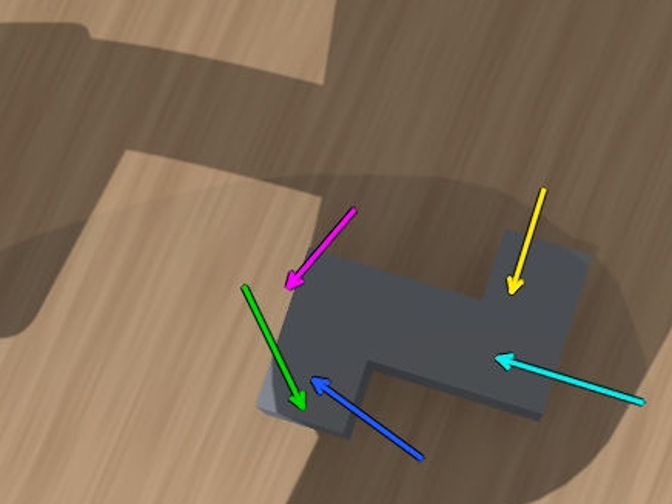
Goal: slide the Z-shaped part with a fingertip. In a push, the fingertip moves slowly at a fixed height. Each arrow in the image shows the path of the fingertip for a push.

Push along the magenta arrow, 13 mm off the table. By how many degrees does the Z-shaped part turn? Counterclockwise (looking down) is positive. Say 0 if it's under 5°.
20
